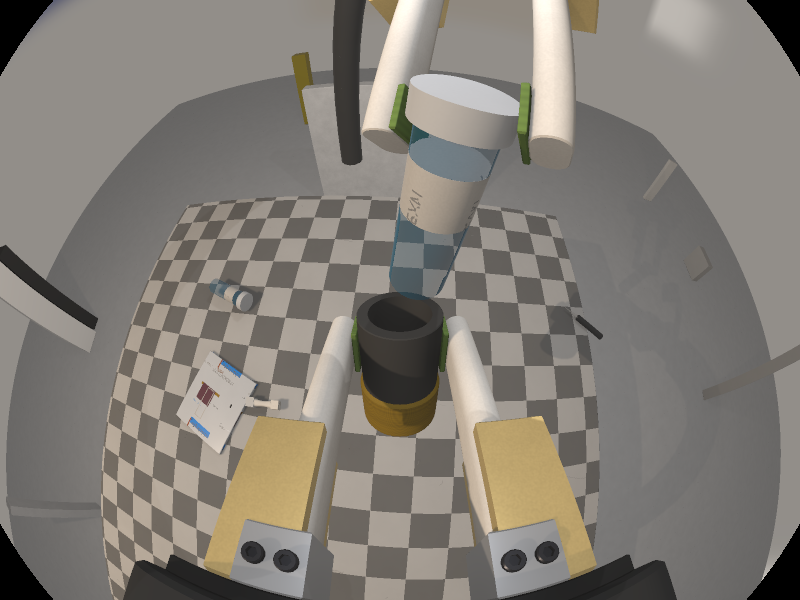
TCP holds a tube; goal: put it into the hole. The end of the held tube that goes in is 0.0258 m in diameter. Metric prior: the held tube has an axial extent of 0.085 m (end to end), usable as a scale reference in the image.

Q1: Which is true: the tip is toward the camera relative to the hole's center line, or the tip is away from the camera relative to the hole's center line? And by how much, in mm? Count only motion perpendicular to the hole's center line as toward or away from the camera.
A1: Away, 15.7 mm
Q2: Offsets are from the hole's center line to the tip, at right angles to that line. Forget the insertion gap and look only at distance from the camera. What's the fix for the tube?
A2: Move it toward the camera.
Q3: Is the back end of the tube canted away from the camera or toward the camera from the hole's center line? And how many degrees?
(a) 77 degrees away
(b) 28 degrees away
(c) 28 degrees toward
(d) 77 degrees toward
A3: c
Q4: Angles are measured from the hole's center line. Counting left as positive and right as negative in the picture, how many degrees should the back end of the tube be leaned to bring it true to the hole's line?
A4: 8°
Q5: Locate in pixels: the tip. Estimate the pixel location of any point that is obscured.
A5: [416, 277]
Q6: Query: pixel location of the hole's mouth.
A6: [399, 312]
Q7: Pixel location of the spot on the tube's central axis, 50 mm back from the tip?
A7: [441, 189]
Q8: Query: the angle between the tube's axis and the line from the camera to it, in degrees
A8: 37 degrees
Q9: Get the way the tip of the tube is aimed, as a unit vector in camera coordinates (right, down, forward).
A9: [-0.12, 0.51, 0.85]
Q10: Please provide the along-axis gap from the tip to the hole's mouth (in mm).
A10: 9.2 mm
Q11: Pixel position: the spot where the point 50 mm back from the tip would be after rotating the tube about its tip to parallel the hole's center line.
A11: [419, 165]
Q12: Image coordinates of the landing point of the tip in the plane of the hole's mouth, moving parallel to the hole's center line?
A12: [416, 294]
